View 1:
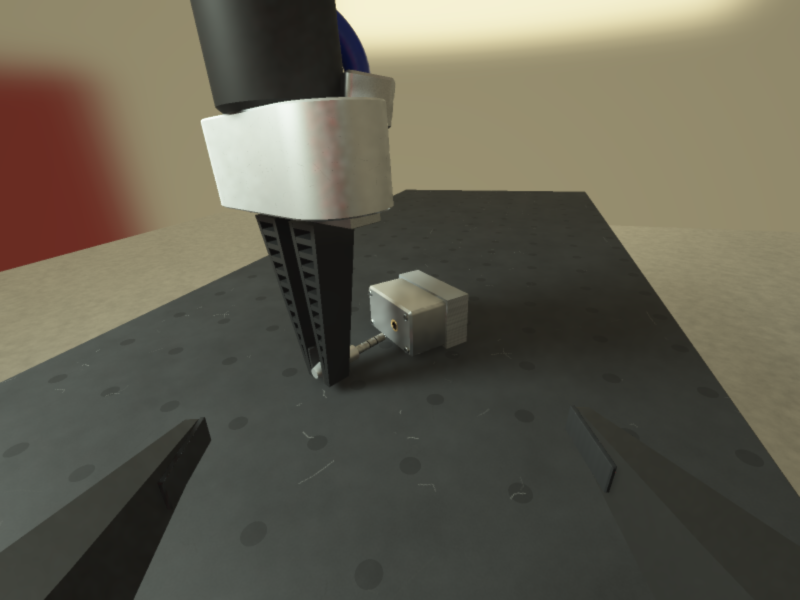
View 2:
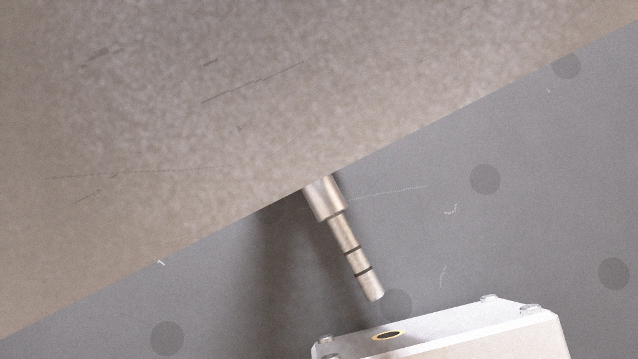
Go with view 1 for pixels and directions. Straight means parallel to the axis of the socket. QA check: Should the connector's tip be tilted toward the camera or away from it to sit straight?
The tip should be tilted 12° toward the camera.
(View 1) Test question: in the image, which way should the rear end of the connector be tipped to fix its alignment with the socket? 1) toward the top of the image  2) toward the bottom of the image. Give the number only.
1
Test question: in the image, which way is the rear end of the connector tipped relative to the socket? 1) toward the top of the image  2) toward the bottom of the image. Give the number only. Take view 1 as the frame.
2
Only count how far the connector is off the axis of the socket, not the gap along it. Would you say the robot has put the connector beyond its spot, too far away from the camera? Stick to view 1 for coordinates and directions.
Yes
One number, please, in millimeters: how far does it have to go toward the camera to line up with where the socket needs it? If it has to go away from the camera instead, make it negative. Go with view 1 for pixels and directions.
+4 mm
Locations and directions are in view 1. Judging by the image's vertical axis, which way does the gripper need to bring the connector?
Up
